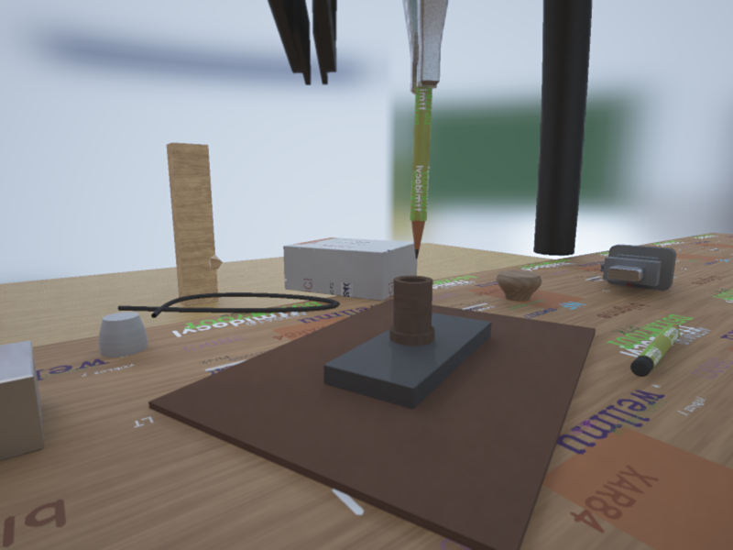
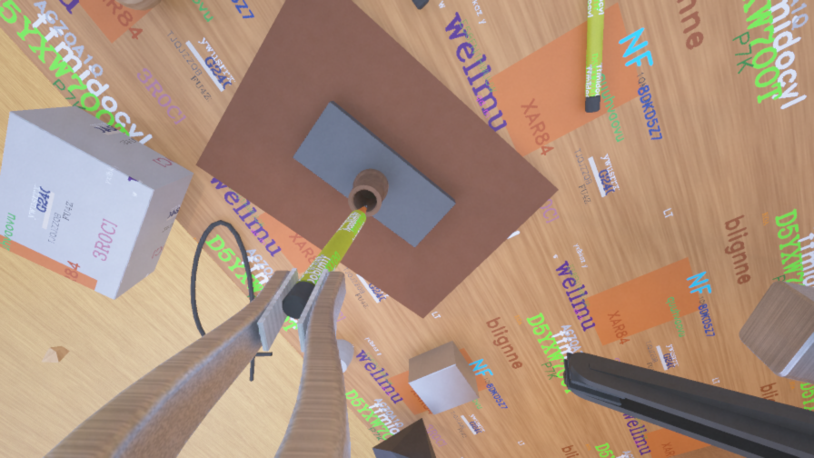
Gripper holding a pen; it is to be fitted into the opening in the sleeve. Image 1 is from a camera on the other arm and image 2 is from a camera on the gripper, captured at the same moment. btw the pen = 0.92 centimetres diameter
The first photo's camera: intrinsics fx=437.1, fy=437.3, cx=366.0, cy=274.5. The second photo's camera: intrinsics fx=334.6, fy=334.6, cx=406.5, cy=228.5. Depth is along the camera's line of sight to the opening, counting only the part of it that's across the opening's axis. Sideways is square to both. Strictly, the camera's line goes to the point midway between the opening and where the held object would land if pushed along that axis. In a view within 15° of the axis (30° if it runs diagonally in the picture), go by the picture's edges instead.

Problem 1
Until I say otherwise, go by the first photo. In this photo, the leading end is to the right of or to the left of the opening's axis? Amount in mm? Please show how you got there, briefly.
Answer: Leading end at (416, 258), opening at (413, 279)
Gap along the axis ≈ 12.0 mm
Pushed straight in, it lands at (416, 280)
Its miss has a component of 3.0 px right
Scale that way ≈ 1.78 px/mm
Offset = 3.0 / 1.78 = 1.7 mm
Answer: right, 1.7 mm
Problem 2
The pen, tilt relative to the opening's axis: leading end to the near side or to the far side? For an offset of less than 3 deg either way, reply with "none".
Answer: near side
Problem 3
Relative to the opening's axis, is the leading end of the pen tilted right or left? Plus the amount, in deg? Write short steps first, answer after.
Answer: Leading end at (416, 258)
50 mm back along its center line: (420, 167)
If it were straight, that would be at (418, 166)
The difference has a component of 2.1 px right
At about 1.86 px/mm, that's 2.1 / 1.86 = 1.1 mm
Its back end leans asin(1.1 / 50) = 1° that way, so its leading end points left
Answer: left, 1 deg
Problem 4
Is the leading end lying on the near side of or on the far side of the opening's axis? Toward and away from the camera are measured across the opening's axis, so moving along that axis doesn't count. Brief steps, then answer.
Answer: The first photo: leading end at (416, 258), opening at (413, 279)
The second photo: leading end at (366, 206), opening at (364, 201)
Let g be the gap along the axis, d the offset away from the first photo's camera, and s the offset to the right in the first photo
s ≈ 1.7 mm
In the first photo it looks 11.4 mm out along the axis: 0.98 g + 0.2 d = 11.4
In the second photo it looks 1.9 mm across the axis (right is positive): -0.98 d - 0.19 s = 1.9
Solving: g = 12.1 mm, d = -2.3 mm
Answer: near side
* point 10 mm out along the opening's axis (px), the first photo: (413, 261)
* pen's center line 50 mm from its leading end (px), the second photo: (343, 237)
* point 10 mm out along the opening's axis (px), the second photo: (362, 206)
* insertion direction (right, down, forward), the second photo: [0.03, -0.41, 0.91]
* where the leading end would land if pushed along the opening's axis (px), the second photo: (368, 199)
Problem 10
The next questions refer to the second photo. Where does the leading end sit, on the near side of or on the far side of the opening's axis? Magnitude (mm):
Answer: near side, 2.1 mm
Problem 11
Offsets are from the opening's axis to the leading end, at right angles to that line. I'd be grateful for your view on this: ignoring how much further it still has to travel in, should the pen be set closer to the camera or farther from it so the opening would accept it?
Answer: farther
